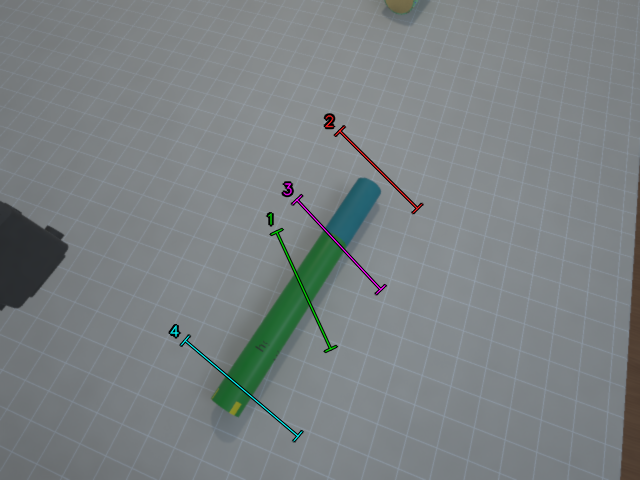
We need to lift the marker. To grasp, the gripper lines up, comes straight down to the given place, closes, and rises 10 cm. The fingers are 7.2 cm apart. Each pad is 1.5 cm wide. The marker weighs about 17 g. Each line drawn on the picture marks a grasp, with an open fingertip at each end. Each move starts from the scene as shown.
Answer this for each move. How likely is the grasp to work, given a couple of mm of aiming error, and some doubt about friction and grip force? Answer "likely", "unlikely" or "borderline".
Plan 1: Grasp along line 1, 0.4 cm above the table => unlikely
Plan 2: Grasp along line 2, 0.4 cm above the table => unlikely
